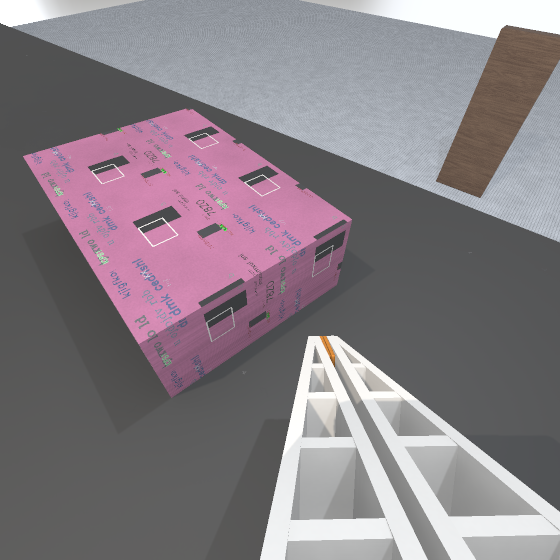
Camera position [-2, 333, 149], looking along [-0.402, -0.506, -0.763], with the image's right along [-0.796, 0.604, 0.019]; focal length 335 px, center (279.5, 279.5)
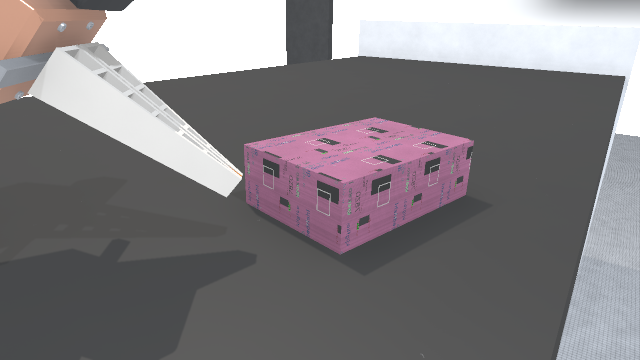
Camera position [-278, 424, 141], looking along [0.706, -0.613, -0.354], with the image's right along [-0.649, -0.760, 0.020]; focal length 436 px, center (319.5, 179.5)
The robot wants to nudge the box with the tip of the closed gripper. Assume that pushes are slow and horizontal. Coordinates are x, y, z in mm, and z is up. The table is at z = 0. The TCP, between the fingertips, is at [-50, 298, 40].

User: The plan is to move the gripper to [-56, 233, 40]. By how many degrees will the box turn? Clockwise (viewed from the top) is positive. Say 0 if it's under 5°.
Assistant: 0

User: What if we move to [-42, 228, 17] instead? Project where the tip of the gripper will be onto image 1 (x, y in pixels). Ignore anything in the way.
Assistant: [213, 285]

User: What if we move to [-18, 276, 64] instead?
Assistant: [202, 322]

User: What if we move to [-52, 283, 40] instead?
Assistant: [300, 325]

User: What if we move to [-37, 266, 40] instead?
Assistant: [242, 315]

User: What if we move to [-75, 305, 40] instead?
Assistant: [383, 335]

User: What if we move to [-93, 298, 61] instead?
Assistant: [416, 264]

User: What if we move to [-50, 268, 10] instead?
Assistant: [273, 340]

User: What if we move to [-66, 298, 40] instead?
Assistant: [354, 332]
